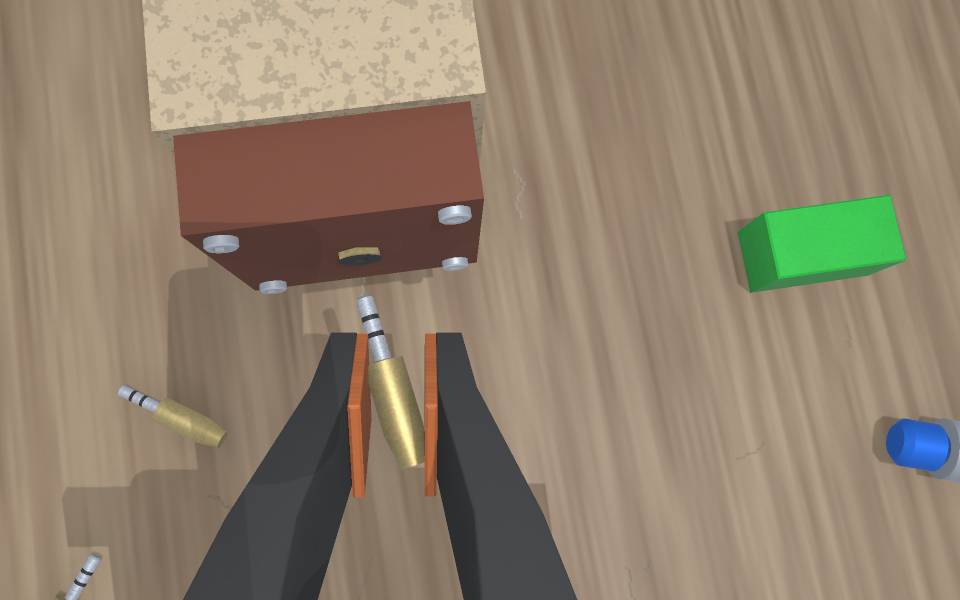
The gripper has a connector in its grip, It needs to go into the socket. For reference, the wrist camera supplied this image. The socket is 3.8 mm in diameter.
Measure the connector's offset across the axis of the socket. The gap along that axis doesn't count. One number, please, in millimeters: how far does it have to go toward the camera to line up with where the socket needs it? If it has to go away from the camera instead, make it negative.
-9 mm
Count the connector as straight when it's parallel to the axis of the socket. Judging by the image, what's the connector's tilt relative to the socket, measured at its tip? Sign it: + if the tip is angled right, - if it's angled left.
-10°
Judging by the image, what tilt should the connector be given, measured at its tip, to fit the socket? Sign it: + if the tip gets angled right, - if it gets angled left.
10°
